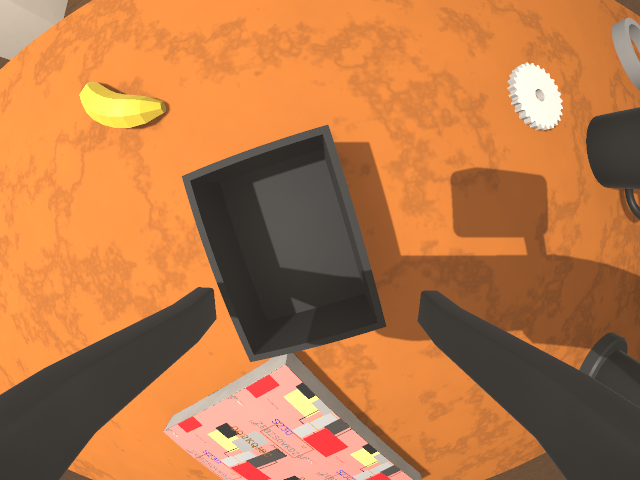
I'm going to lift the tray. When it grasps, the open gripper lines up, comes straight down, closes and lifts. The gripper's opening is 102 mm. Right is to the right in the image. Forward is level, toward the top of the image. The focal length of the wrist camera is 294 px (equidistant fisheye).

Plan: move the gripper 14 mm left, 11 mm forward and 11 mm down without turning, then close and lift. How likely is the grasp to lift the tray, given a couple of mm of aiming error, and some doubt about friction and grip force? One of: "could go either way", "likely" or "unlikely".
could go either way

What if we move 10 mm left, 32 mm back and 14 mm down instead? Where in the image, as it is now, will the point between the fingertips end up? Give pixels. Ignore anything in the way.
(298, 350)
